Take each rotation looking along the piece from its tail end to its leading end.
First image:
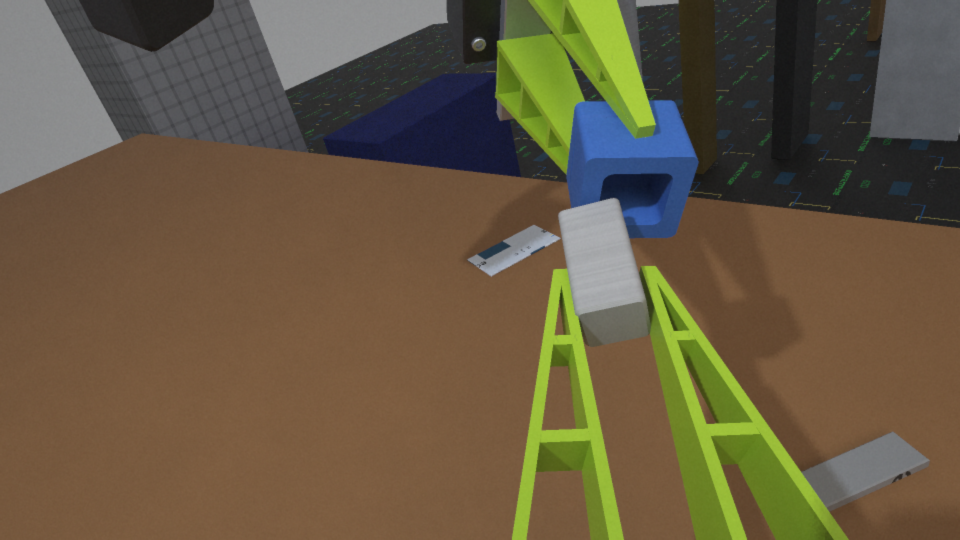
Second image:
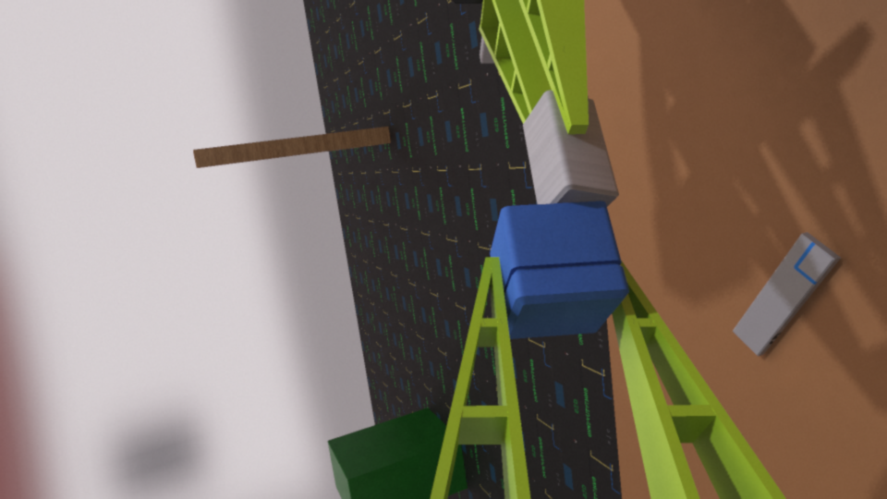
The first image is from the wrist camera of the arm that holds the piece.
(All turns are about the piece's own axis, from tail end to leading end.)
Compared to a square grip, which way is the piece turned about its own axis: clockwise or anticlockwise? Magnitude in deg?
17.0° anticlockwise
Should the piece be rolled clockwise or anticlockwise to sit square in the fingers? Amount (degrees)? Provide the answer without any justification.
17.0° clockwise
